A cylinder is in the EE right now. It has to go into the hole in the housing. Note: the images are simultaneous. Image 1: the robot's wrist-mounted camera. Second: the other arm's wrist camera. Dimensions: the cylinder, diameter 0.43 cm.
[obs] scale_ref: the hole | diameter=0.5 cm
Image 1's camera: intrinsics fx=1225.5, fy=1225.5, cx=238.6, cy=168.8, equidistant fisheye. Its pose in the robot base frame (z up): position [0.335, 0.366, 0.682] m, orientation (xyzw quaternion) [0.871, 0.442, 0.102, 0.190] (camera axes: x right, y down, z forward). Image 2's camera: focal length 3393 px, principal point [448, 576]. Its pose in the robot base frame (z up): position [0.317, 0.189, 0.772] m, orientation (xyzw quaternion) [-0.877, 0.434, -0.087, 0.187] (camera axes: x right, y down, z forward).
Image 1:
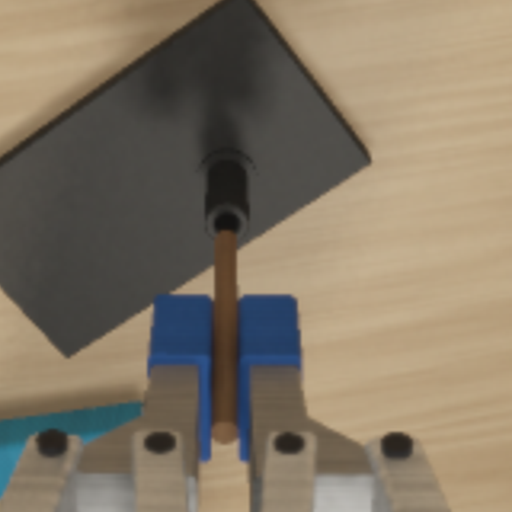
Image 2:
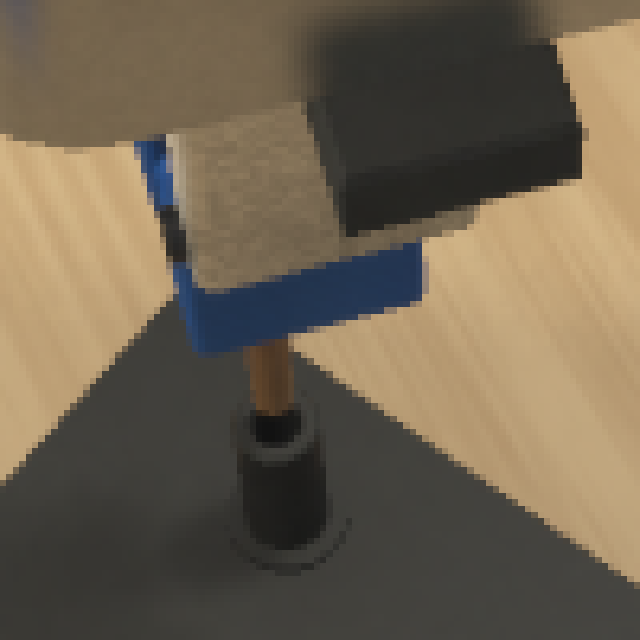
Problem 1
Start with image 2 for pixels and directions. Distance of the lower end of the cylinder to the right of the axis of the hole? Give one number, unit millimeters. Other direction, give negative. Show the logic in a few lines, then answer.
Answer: Tip at [273, 395], hole at [275, 421]
Gap along the axis ≈ 6.2 mm
Pushed straight in, it lands at [277, 423]
Its miss has a component of 1.5 px right
Scale that way ≈ 9.87 px/mm
Offset = 1.5 / 9.87 = 0.2 mm
=> 0.2
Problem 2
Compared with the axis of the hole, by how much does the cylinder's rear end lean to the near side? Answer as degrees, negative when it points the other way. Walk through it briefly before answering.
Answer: Tip at [273, 395]
10 mm back along its center line: [268, 349]
If it were straight, that would be at [267, 348]
The difference has a component of 0.3 px to the near side
At about 9.13 px/mm, that's 0.3 / 9.13 = 0.0 mm
Its rear end leans asin(0.0 / 10) = 0° that way
=> 0
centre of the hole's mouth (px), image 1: [227, 224]
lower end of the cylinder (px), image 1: [226, 239]
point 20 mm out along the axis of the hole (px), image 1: [227, 274]
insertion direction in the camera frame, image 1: [-0.01, -0.42, 0.91]
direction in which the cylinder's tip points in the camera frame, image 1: [-0.01, -0.42, 0.91]
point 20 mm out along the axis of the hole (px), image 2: [263, 329]
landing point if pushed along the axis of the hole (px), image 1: [226, 225]
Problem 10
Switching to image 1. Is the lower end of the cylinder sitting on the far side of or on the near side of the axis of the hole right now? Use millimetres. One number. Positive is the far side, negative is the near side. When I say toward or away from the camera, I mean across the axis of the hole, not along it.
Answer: 0.1
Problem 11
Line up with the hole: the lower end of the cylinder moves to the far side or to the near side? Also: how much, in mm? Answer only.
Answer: 0.1 mm to the near side
